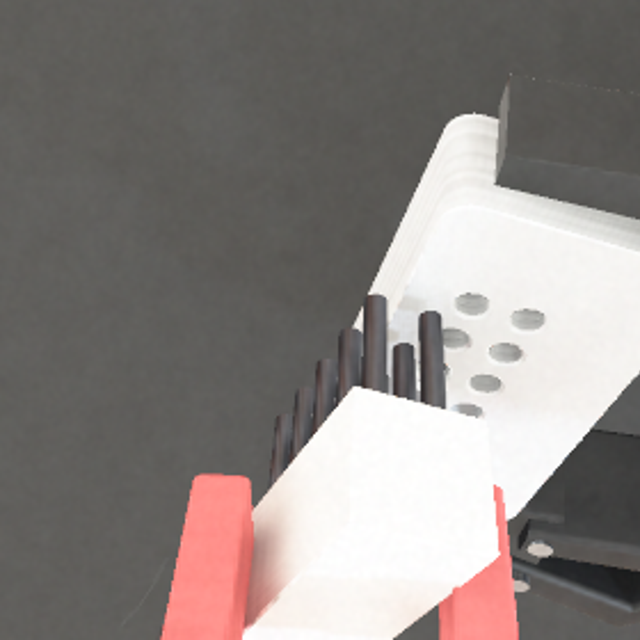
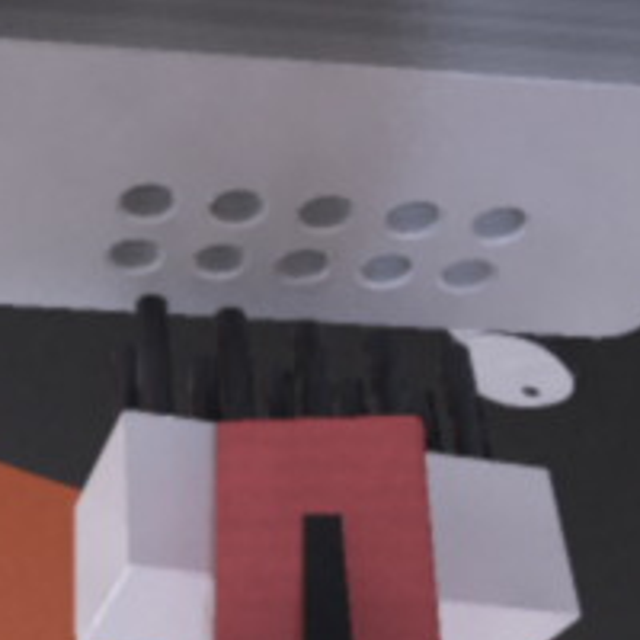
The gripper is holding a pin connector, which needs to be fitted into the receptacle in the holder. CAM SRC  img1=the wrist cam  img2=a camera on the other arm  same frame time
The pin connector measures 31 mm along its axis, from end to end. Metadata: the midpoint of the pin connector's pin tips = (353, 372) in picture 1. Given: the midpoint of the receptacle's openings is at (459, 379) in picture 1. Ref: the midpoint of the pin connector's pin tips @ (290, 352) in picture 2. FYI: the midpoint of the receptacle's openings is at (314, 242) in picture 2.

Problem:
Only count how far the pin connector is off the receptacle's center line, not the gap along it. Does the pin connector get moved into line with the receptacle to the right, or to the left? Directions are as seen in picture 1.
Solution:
right
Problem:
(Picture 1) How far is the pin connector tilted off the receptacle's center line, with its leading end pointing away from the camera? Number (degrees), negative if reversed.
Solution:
-1
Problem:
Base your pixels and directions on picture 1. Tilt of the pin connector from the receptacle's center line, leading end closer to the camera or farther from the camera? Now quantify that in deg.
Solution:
1° closer
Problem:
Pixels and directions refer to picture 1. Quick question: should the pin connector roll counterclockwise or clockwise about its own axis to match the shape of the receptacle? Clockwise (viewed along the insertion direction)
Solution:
counterclockwise
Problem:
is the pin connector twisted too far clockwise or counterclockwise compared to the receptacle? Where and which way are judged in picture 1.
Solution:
clockwise
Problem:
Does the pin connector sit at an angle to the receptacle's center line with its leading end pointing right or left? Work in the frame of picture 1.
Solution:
left
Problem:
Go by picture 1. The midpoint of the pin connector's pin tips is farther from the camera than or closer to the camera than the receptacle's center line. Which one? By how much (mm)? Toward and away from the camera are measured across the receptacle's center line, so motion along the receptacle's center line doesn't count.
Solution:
2.5 mm closer
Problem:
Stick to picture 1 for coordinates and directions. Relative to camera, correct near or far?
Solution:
Far
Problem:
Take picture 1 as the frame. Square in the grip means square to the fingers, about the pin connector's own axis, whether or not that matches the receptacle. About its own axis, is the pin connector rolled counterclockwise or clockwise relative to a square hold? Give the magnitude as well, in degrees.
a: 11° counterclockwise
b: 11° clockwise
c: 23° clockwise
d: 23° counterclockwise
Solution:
c
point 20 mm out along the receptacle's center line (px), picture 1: (454, 516)
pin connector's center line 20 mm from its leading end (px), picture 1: (347, 514)
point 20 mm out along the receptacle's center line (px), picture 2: (332, 436)
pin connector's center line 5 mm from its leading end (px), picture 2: (295, 393)
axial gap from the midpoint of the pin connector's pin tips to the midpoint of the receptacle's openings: 2.4 mm
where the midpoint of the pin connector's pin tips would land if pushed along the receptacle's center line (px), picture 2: (289, 332)
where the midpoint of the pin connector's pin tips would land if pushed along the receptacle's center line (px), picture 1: (355, 357)
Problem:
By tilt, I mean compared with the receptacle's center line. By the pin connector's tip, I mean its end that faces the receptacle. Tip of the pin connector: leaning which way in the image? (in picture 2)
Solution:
Left
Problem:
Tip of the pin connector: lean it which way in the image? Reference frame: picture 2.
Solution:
Right
